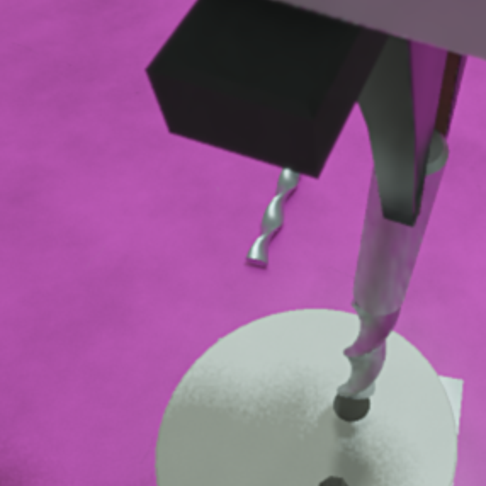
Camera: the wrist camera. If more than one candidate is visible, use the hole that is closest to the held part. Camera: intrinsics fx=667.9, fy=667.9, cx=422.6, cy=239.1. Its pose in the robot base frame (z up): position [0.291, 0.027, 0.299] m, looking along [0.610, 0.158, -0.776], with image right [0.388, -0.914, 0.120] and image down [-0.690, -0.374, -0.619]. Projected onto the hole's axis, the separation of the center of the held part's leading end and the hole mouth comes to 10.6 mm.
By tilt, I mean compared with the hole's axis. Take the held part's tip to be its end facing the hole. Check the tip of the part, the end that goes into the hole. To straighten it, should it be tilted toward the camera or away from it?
Toward the camera
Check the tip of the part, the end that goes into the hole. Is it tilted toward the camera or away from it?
Away from it
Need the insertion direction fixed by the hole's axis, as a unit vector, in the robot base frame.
[0.00, 0.00, -1.00]
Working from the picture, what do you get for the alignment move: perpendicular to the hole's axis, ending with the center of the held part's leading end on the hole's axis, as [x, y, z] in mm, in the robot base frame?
[-0.1, 0.9, 0.0]
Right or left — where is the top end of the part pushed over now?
It is pushed over to the right.
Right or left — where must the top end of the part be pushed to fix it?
It must be pushed to the left.
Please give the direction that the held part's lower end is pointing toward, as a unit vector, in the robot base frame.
[0.08, 0.08, -0.99]
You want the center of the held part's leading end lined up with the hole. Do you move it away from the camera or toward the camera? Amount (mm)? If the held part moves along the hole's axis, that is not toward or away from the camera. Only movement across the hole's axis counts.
Away, 0.3 mm
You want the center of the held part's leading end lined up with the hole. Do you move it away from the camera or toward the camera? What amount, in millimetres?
Away, 0.3 mm
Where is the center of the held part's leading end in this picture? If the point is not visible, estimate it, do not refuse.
(355, 390)
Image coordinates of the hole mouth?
(351, 404)
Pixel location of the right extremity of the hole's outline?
(370, 405)
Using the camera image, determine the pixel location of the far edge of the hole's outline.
(353, 386)
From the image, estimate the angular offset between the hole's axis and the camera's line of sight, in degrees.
25°
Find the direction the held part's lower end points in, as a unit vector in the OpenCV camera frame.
[-0.16, 0.53, 0.83]
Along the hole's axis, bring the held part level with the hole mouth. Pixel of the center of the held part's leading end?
(354, 405)
